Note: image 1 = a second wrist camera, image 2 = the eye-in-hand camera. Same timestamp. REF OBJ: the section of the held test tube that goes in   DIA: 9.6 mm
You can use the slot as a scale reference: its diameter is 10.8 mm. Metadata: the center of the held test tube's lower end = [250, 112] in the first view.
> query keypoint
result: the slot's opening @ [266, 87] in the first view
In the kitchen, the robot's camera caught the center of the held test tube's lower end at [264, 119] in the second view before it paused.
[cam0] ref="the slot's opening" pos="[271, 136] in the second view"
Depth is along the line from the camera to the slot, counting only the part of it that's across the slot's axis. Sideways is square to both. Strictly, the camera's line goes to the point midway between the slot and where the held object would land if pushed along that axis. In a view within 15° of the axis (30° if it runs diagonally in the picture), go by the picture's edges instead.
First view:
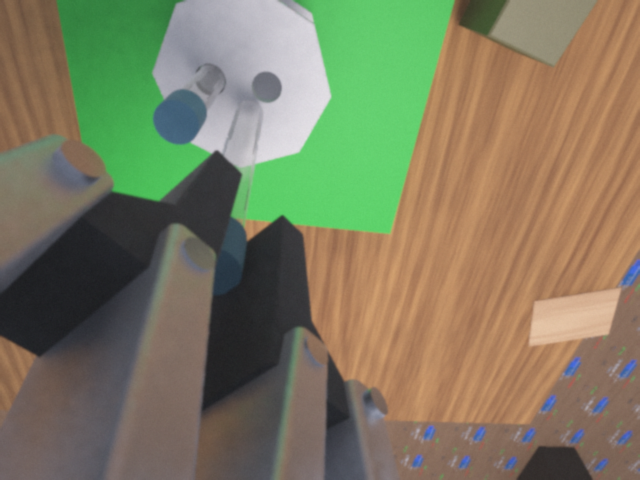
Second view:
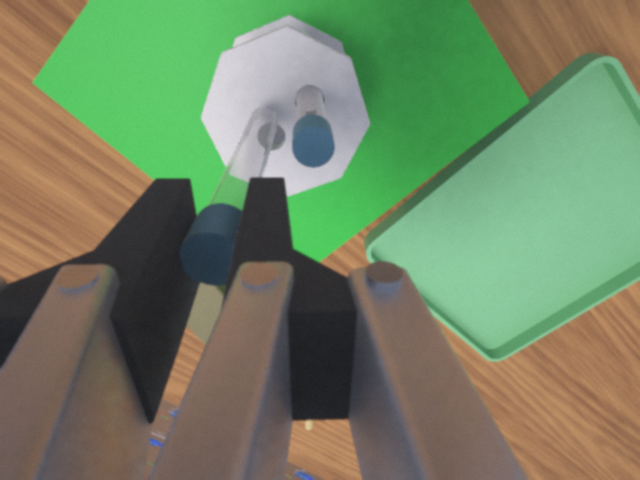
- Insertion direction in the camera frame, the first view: [-0.03, -0.56, 0.83]
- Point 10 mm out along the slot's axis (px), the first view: [264, 94]
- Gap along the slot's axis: 7.5 mm
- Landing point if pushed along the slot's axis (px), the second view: [266, 113]
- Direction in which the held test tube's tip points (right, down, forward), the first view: [-0.05, -0.59, 0.81]
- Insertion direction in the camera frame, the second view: [-0.03, -0.55, 0.83]
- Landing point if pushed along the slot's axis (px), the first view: [252, 106]
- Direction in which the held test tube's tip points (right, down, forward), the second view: [0.00, -0.54, 0.84]
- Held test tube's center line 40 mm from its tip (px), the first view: [237, 160]

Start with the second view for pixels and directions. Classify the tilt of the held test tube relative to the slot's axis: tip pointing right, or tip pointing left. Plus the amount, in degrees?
Right, 2°

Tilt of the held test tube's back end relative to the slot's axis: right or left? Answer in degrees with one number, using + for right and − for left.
-2
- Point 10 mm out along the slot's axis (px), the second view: [270, 146]
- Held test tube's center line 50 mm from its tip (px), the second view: [243, 175]

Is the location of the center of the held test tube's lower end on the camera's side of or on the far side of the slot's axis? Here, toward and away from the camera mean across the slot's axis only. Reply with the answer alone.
Camera's side

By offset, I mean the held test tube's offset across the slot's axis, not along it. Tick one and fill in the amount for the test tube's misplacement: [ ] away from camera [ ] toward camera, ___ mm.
Toward camera, 8.2 mm

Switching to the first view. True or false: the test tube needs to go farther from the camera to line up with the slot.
False

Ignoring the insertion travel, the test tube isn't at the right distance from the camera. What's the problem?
It's too far from the camera.

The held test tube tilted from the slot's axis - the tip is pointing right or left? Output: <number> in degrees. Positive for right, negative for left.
-2

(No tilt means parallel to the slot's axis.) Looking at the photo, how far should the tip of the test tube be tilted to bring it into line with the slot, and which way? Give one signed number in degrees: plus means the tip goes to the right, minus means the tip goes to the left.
2°
